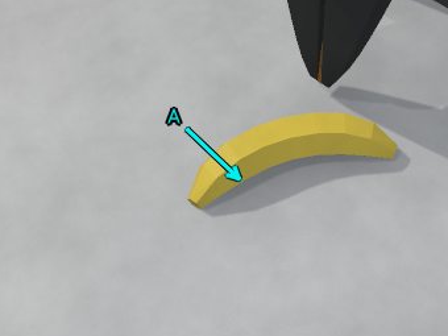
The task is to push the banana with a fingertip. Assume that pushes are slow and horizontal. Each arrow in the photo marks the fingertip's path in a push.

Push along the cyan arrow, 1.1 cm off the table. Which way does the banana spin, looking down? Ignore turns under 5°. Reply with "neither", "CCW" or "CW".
CCW
